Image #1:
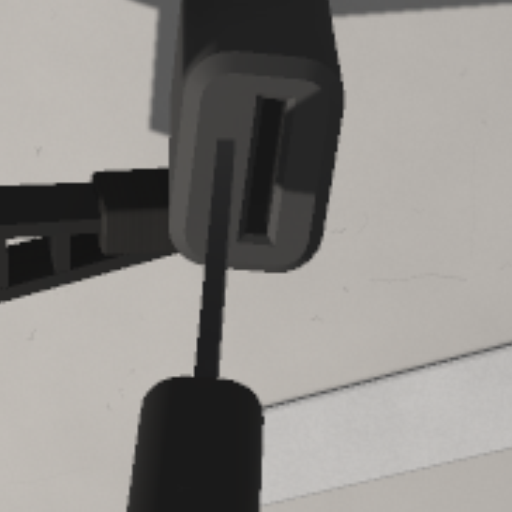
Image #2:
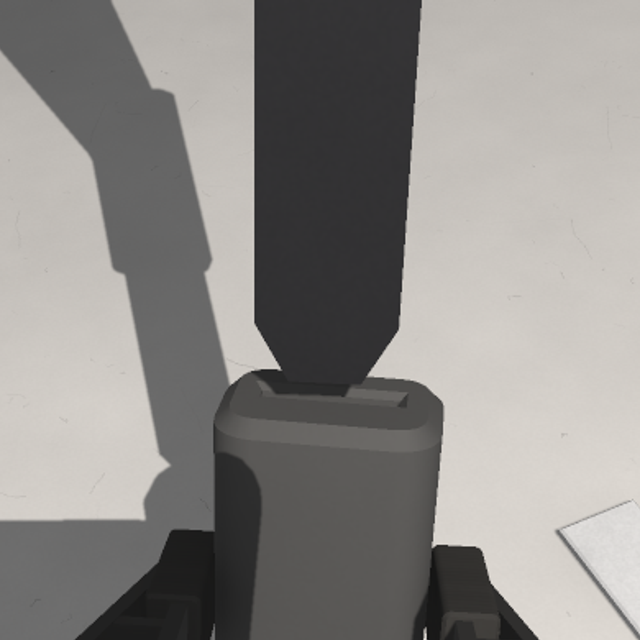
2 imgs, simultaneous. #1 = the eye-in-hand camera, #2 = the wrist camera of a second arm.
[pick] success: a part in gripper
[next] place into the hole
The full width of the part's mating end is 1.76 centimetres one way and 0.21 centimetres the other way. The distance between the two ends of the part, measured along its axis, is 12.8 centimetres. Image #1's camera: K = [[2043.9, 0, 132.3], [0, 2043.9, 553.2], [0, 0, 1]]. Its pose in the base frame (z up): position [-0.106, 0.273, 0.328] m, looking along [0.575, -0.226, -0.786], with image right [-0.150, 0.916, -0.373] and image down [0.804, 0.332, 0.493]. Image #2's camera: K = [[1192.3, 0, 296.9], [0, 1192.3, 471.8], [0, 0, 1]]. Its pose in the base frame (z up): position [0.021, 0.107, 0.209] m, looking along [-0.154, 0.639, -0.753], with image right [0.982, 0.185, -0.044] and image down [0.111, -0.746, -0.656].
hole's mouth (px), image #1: (265, 171)
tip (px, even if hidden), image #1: (224, 179)
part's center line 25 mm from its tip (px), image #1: (216, 273)
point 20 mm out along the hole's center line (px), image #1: (271, 244)
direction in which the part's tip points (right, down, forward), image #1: [0.07, -0.57, 0.82]
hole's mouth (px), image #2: (330, 394)
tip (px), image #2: (324, 381)
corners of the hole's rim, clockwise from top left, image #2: (262, 384), (401, 394), (399, 404), (258, 393)
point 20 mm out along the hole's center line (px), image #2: (336, 245)
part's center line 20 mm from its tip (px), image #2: (330, 228)
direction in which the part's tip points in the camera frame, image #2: [-0.02, 0.85, 0.52]
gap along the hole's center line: 4 mm
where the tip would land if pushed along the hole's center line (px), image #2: (323, 410)
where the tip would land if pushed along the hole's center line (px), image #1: (224, 165)
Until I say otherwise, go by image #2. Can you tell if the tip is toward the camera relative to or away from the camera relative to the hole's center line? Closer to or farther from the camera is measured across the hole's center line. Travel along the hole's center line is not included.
toward
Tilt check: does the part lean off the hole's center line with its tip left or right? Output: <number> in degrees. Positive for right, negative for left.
0
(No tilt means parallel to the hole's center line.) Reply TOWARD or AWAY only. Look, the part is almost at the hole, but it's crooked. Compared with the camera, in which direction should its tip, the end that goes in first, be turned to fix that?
TOWARD
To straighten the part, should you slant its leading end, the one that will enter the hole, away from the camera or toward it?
toward
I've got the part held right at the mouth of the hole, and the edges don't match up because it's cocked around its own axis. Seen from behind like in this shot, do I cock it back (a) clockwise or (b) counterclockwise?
a
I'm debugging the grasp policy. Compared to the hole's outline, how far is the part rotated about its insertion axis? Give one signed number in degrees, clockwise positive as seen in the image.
-4°
